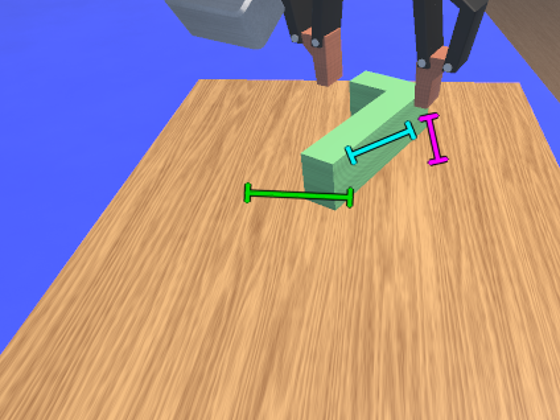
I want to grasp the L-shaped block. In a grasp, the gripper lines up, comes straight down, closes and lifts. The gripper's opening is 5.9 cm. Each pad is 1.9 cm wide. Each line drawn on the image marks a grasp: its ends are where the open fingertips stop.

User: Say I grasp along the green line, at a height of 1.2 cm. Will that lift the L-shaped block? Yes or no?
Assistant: No
